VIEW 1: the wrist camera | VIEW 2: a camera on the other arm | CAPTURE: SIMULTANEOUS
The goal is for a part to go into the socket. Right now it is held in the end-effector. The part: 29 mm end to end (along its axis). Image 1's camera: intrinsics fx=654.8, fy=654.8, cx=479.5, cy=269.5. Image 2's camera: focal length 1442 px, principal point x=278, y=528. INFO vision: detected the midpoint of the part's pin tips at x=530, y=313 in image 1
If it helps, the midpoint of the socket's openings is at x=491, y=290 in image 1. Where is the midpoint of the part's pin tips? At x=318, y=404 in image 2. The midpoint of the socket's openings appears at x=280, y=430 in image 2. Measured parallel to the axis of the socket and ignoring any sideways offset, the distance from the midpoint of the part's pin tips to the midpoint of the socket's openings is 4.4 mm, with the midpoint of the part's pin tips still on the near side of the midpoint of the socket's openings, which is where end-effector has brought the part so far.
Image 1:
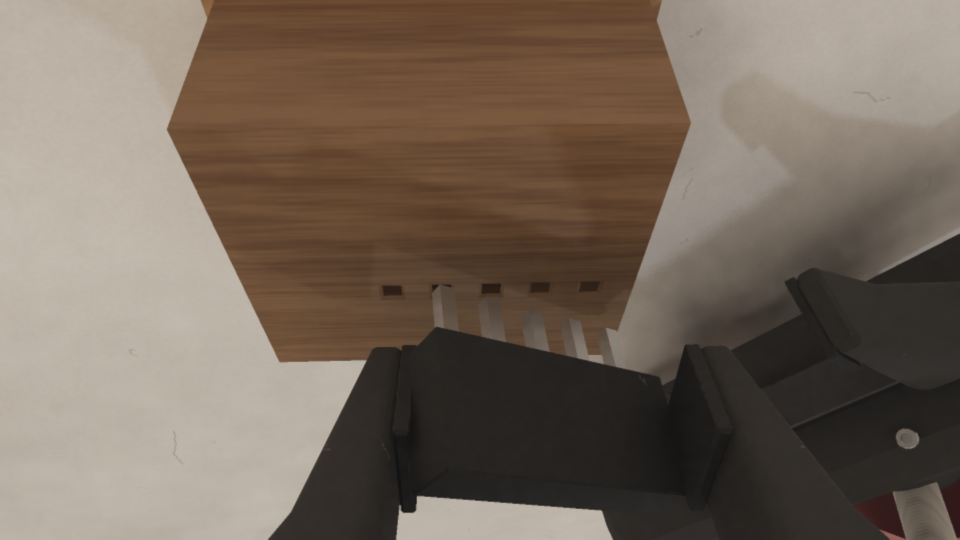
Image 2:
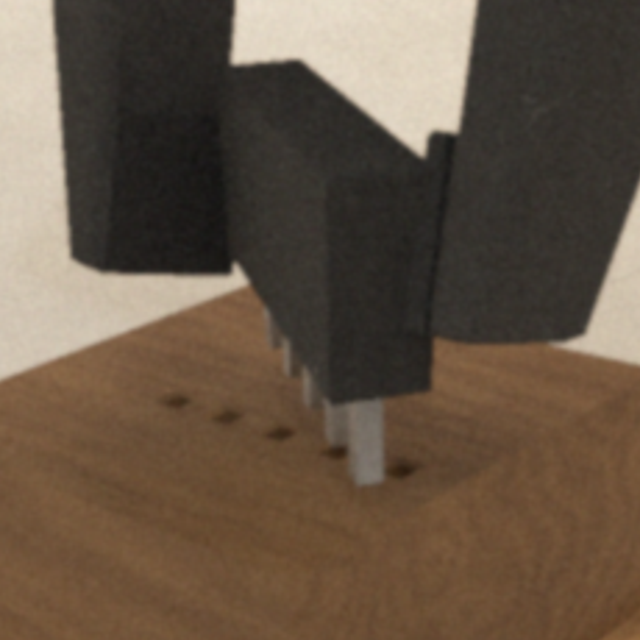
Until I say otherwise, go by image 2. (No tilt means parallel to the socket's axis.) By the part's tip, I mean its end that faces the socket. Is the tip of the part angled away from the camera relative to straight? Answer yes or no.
yes

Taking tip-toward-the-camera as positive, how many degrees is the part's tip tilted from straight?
-3 degrees

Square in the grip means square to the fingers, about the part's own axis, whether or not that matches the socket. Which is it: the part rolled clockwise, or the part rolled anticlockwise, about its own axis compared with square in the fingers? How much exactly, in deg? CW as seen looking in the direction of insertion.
31° clockwise

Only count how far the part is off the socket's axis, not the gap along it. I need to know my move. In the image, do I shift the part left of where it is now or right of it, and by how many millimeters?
Left of it, 4.1 mm

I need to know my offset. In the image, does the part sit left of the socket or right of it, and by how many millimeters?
Right of it, 4.1 mm

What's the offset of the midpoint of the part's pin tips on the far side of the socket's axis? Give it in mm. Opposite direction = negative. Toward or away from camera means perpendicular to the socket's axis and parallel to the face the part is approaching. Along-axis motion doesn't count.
-4.5

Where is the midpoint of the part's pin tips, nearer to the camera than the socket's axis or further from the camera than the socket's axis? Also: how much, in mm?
4.5 mm nearer

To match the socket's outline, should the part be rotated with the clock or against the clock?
against

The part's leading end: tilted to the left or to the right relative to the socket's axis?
Left

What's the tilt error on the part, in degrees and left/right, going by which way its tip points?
3° left

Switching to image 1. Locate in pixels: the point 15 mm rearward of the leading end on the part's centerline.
x=547, y=400

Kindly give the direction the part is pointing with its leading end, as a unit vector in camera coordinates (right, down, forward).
[-0.11, -0.80, 0.59]

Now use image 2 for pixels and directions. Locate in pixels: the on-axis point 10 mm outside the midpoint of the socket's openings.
x=271, y=338

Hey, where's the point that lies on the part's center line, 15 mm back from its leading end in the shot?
x=315, y=258

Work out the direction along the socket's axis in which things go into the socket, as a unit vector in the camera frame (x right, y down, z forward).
[0.09, 0.89, 0.45]

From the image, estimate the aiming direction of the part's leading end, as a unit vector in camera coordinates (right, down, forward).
[0.03, 0.86, 0.50]

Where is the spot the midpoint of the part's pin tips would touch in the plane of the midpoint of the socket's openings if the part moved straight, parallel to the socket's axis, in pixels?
x=321, y=444

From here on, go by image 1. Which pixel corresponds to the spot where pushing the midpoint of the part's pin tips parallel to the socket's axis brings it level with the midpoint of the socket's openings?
x=528, y=290
